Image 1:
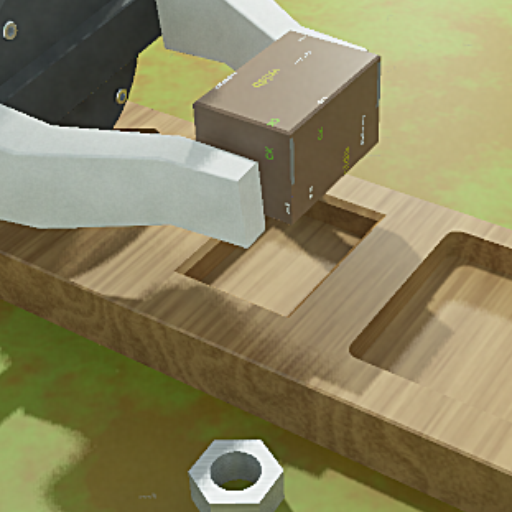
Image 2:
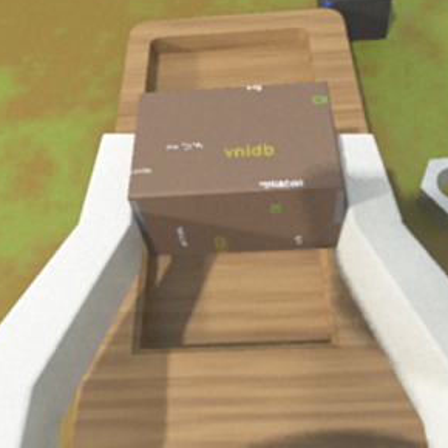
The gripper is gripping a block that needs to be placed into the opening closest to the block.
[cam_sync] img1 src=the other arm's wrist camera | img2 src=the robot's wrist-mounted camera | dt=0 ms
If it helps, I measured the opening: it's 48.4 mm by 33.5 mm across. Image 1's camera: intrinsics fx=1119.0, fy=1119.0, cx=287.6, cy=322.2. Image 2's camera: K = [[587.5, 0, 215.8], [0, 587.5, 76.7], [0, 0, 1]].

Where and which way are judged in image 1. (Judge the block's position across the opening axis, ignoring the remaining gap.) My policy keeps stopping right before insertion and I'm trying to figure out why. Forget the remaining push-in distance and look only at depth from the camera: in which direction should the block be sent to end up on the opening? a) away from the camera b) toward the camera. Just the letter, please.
a
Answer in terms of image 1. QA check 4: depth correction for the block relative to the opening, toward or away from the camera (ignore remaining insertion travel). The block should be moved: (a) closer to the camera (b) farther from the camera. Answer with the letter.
b
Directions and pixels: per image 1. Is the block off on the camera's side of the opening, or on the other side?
the camera's side
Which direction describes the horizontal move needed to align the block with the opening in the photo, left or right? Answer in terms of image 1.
Left
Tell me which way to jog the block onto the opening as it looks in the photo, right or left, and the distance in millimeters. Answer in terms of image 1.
Left, 3 millimeters
